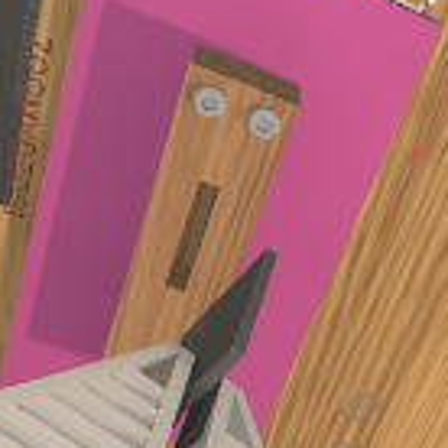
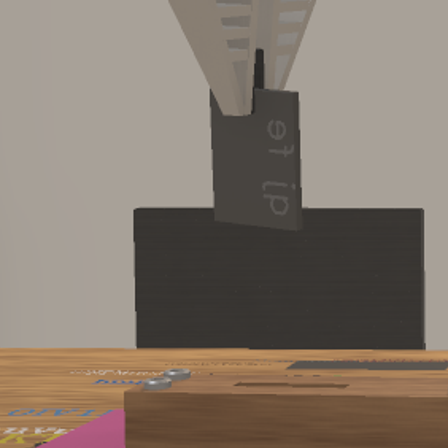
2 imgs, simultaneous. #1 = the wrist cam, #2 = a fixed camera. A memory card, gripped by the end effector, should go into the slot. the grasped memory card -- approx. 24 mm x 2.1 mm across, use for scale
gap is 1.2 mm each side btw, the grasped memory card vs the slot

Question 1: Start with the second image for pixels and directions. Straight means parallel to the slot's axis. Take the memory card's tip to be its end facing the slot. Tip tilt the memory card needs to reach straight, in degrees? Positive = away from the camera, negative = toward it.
-6.6°
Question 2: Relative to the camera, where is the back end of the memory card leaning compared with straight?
Toward the camera
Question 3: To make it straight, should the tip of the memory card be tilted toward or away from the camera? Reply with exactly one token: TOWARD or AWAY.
TOWARD
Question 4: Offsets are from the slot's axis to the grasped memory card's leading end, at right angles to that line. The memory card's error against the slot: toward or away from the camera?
Away
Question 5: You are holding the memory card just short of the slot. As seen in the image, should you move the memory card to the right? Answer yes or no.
Yes
